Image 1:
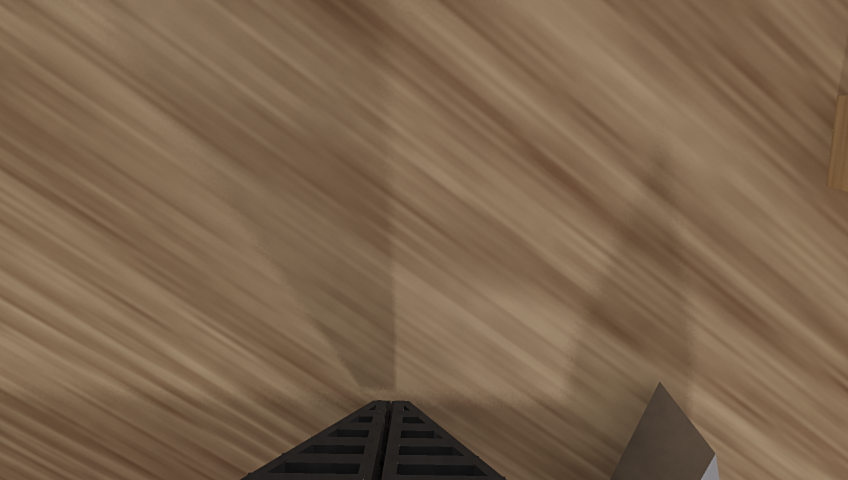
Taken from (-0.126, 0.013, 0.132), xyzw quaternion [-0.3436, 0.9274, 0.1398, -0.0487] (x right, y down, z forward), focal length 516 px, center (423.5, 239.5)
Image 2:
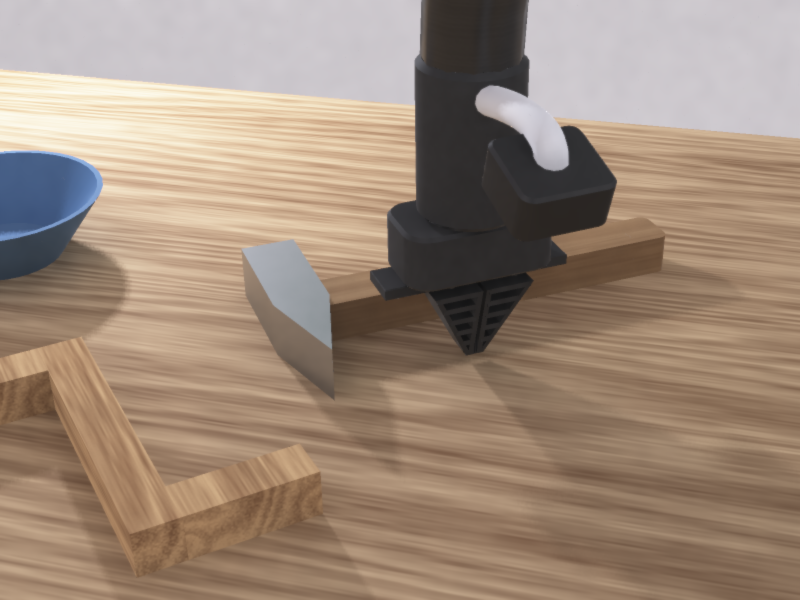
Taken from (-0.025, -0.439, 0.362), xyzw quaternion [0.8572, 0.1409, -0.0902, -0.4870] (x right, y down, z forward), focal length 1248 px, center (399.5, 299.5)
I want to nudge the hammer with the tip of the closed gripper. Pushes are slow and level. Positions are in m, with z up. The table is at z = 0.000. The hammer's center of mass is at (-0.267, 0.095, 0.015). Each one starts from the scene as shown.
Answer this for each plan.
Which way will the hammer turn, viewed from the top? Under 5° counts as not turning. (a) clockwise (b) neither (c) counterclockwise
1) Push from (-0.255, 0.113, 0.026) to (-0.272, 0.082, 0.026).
b
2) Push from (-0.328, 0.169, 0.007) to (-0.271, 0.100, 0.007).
b
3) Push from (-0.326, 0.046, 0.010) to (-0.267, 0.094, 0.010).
b
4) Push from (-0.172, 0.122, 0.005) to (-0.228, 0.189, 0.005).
c
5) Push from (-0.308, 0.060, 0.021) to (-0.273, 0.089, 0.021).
b
